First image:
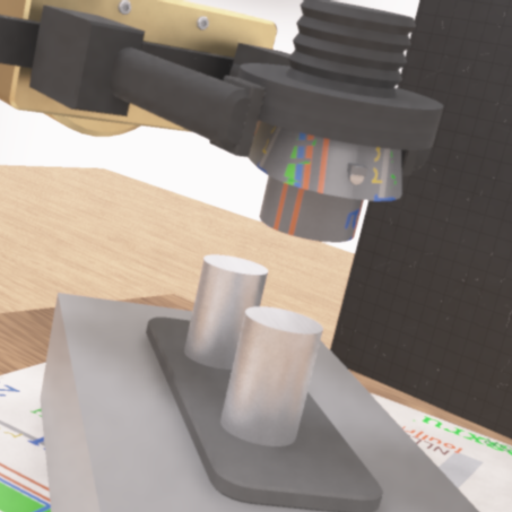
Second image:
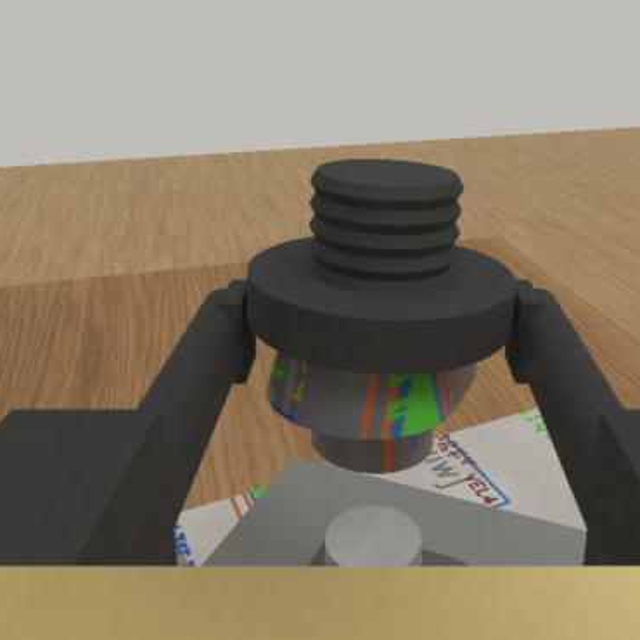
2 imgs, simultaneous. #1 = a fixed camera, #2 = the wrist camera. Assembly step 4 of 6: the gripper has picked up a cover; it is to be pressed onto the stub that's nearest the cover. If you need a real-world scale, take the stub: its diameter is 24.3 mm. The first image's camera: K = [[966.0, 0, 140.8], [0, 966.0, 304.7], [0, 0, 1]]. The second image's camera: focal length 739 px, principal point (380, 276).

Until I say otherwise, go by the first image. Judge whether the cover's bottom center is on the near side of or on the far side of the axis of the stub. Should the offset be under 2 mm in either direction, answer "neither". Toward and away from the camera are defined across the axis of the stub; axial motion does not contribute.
neither

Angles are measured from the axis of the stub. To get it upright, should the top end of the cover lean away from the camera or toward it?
away

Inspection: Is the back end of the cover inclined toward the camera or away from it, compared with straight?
The back end is inclined 5° toward the camera.

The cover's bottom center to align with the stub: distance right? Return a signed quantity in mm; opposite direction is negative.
0.0

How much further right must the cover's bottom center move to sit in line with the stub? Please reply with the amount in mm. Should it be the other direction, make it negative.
0.0
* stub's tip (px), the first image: (284, 319)
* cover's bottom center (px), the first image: (306, 226)
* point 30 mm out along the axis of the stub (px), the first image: (306, 225)
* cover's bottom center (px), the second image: (372, 439)
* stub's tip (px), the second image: (373, 537)
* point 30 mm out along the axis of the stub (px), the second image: (372, 437)
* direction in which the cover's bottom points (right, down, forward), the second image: [-0.05, 0.94, 0.32]
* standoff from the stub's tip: 29.6 mm
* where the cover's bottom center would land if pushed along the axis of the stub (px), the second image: (372, 538)
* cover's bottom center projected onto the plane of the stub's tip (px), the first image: (284, 319)
